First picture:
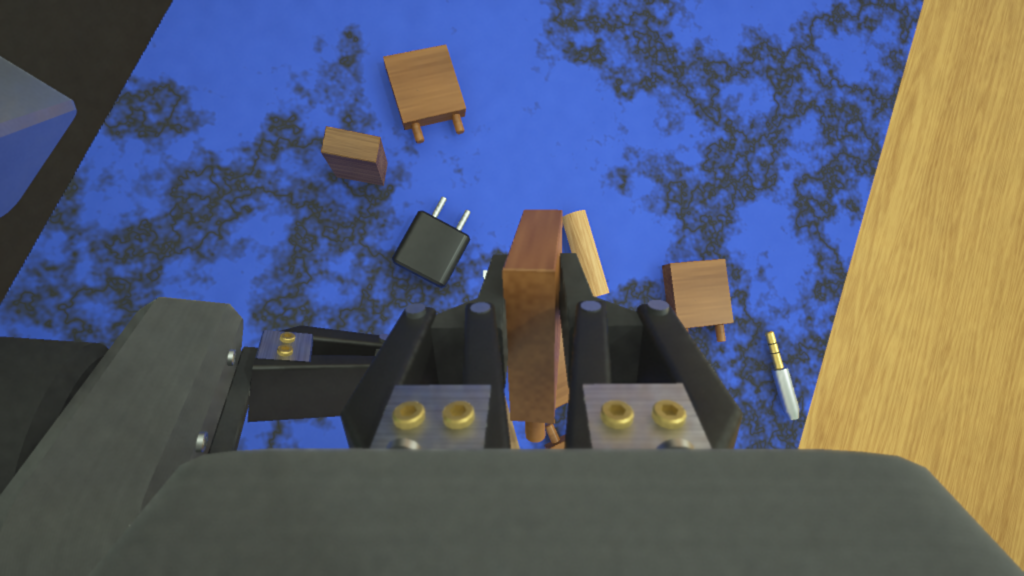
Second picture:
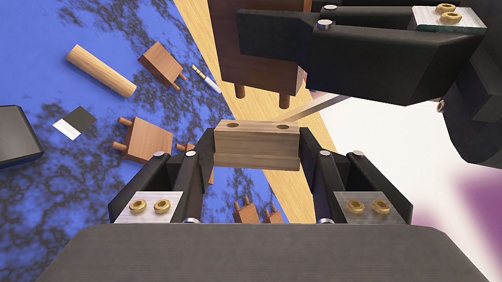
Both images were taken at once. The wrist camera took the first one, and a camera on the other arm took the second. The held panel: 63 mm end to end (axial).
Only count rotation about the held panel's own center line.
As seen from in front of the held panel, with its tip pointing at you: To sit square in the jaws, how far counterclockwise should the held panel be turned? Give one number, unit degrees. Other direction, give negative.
-6

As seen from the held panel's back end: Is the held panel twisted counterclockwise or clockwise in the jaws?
Clockwise

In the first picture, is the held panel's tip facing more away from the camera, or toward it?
Away
